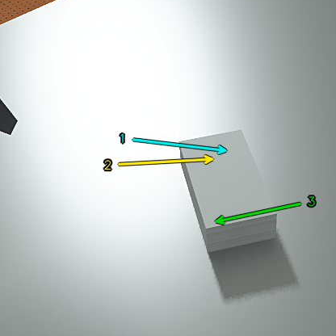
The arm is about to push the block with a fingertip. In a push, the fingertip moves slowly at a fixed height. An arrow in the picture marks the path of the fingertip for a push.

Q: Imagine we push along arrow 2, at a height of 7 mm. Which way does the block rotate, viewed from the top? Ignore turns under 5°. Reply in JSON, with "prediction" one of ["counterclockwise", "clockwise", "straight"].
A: {"prediction": "clockwise"}

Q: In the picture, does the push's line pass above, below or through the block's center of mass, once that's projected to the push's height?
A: Above it

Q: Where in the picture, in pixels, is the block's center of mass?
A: (225, 187)

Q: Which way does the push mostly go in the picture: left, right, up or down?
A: right
